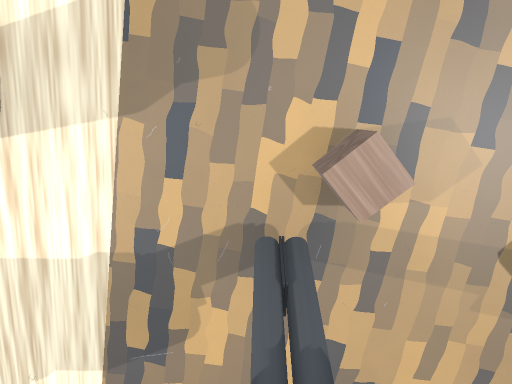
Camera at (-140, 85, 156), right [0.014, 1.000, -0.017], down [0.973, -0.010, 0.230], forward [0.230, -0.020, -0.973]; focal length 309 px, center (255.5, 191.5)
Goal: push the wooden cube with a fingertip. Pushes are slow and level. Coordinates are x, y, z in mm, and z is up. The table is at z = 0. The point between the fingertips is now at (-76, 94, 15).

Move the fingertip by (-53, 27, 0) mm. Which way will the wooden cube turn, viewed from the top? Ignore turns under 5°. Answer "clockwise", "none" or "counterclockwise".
clockwise
